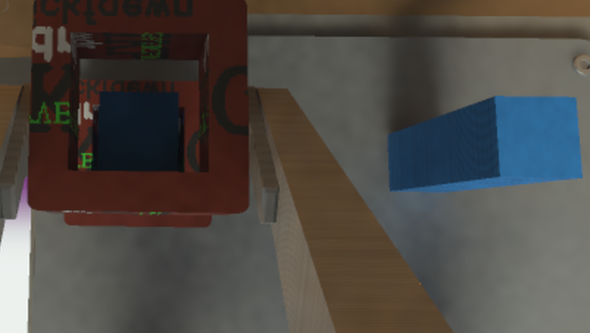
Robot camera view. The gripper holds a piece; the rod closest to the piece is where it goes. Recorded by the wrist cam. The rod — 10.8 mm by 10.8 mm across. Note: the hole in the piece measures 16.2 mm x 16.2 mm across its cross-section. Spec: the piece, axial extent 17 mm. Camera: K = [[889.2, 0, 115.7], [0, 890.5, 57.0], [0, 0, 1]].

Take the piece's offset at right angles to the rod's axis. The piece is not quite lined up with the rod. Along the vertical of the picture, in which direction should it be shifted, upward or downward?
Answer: Downward
